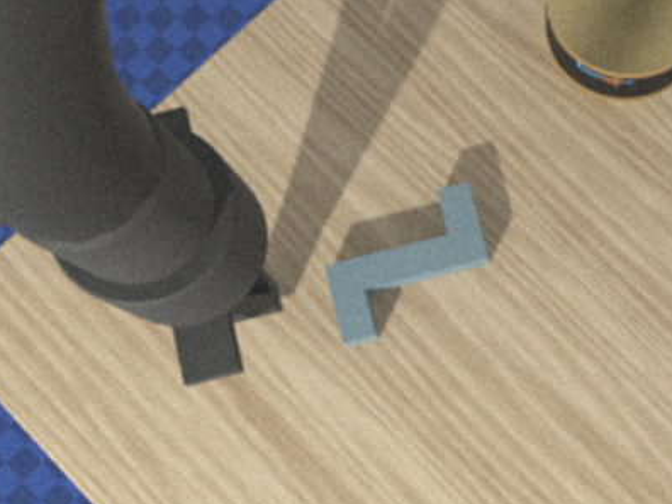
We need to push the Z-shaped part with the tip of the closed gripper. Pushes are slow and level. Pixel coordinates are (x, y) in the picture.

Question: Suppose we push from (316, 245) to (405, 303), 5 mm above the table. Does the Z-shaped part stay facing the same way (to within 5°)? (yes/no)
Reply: no
